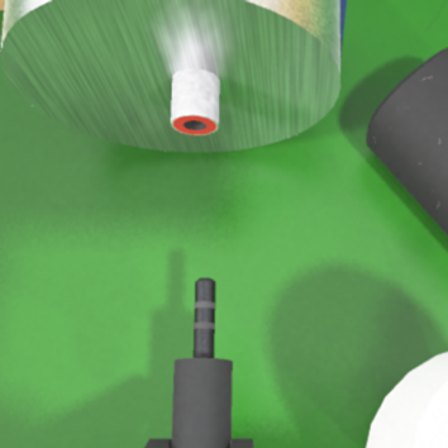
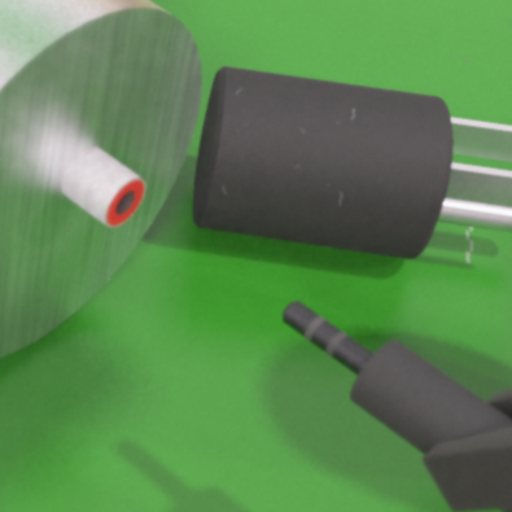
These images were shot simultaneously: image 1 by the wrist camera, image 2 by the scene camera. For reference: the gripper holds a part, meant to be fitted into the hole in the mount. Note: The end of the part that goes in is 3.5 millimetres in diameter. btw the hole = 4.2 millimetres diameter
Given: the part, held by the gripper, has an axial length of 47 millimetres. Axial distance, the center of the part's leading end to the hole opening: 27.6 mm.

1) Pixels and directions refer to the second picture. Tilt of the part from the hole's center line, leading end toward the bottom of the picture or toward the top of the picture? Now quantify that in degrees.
0 degrees
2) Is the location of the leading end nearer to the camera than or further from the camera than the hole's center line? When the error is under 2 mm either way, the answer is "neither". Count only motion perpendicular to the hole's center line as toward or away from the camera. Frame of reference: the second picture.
Further
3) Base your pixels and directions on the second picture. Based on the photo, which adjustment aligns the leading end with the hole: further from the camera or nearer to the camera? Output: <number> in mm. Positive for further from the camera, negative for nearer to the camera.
-2
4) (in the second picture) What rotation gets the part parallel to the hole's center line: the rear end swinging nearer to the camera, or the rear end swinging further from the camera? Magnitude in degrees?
0 degrees
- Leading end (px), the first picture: [205, 279]
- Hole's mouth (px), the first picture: [194, 125]
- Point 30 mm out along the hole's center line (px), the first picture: [189, 291]
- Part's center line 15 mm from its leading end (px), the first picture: [203, 367]
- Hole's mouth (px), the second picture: [125, 202]
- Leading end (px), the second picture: [288, 309]
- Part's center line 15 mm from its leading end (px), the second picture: [380, 375]
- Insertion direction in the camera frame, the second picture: [-0.67, -0.53, 0.52]
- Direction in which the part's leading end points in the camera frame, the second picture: [-0.67, -0.53, 0.52]
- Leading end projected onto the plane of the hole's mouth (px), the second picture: [136, 201]
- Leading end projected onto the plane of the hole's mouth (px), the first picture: [209, 127]
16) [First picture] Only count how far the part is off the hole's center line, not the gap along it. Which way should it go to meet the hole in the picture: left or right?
Left
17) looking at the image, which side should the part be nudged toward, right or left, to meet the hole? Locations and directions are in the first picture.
left
